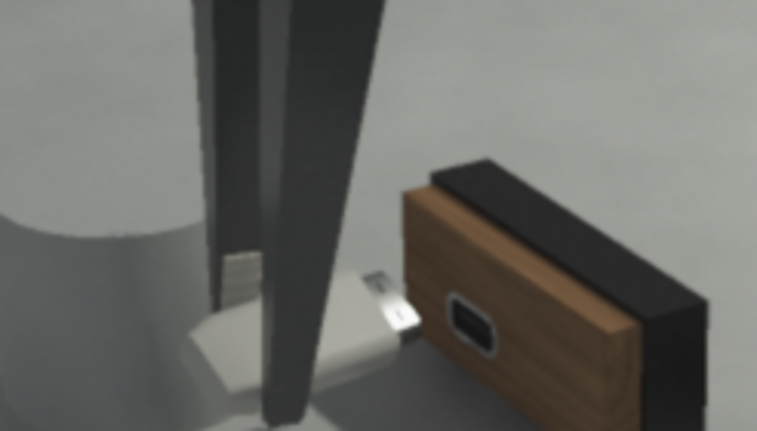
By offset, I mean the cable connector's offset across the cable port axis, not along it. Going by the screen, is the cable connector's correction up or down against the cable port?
The correction is down on the screen.

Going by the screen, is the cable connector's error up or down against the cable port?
The error is up on the screen.

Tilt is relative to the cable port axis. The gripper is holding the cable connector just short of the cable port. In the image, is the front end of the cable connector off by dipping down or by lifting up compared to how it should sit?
up

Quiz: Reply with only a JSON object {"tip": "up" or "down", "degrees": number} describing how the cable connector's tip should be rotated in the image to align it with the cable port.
{"tip": "down", "degrees": 4}

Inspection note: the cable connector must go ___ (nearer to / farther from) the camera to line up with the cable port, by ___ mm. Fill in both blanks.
Farther from, 3.3 mm

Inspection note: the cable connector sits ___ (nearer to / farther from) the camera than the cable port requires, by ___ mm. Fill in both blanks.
Nearer to, 3.3 mm

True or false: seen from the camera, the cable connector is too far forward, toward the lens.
True

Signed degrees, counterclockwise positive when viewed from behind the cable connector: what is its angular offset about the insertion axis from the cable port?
-33

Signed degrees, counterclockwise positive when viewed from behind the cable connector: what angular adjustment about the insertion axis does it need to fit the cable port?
+33

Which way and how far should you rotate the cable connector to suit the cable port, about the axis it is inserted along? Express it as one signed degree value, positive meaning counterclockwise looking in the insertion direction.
+33°

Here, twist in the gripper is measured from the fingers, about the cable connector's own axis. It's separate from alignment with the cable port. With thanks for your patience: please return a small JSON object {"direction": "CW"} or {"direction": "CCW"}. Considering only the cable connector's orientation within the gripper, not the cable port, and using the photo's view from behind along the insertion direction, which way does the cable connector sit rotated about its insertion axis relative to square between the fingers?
{"direction": "CW"}

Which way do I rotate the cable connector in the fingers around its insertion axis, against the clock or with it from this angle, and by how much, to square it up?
Against the clock, 26°

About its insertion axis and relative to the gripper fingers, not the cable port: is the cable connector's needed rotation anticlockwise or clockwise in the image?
anticlockwise

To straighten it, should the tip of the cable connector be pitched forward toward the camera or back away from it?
The tip should be pitched forward toward the camera.

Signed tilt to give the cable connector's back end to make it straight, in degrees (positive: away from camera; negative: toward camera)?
+8°

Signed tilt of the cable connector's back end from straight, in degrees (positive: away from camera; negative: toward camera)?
-8°
